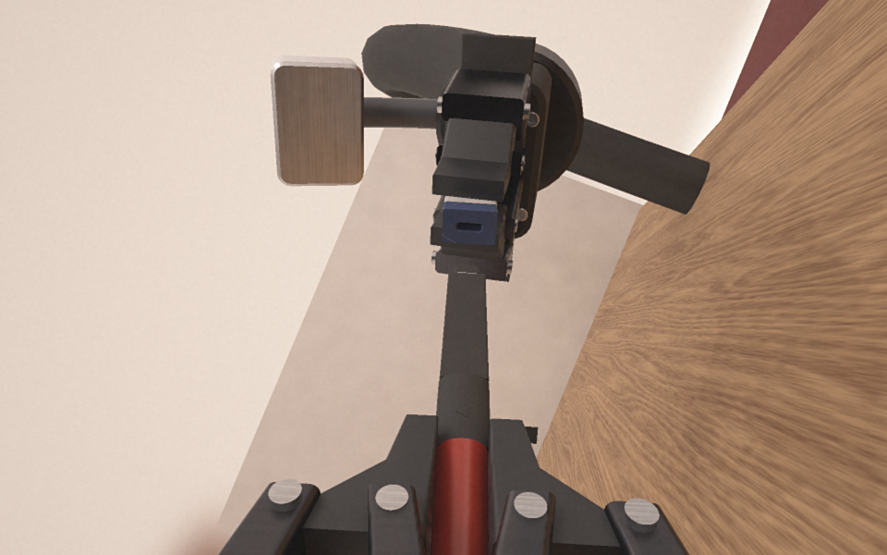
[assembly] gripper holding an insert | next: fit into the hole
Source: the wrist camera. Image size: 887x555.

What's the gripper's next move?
Tilt the insert's tail end 14° toward the viewer, pivoting on its tip. Shift the insert 5.3 mm toward the viewer. Then push it straight in.
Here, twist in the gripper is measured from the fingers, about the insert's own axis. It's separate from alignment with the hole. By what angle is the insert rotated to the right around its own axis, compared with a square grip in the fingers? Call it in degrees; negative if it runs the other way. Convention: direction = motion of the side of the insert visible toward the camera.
1
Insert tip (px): [466, 266]
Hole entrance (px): [469, 227]
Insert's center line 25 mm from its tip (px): [465, 341]
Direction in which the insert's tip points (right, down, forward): [0.05, -0.66, 0.75]
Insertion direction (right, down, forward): [0.06, -0.45, 0.89]
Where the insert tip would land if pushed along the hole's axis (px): [468, 245]
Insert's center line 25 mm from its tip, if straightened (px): [464, 318]
